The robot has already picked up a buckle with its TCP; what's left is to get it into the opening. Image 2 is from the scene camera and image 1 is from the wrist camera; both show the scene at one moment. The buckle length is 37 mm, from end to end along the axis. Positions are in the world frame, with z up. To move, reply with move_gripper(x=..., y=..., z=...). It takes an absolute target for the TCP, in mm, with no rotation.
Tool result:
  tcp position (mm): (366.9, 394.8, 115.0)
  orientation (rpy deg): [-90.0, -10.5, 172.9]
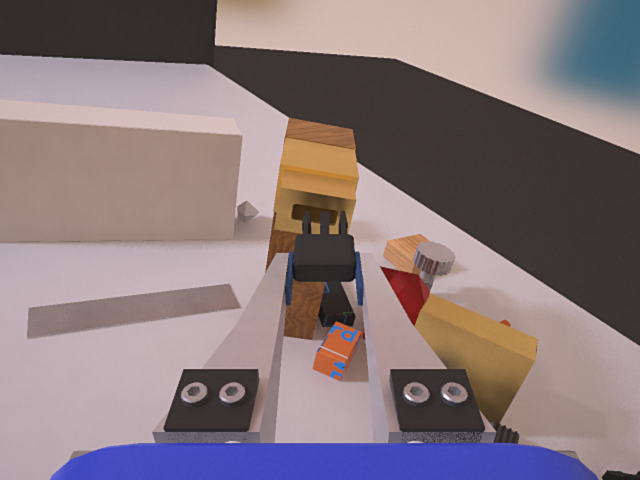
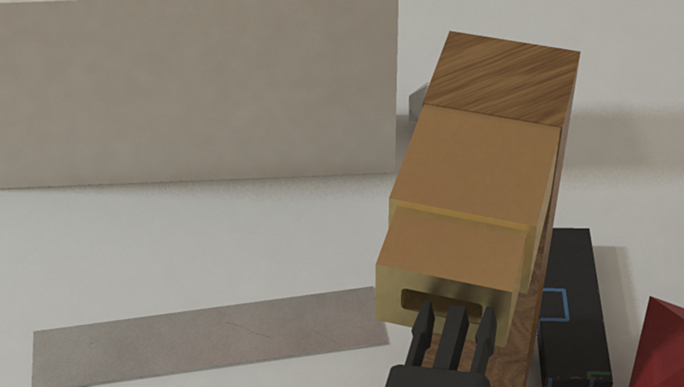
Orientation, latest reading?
[-90.0, -10.5, 172.9]
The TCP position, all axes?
(366.9, 394.8, 115.0)
